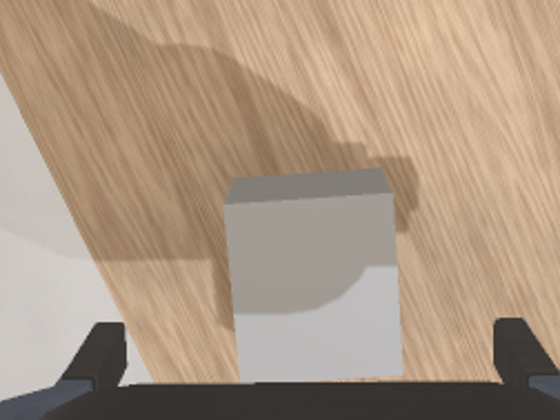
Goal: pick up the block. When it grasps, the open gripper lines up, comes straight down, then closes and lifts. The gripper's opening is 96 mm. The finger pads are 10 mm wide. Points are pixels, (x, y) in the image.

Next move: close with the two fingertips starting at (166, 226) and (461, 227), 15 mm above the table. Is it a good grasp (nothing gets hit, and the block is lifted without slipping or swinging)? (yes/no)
yes
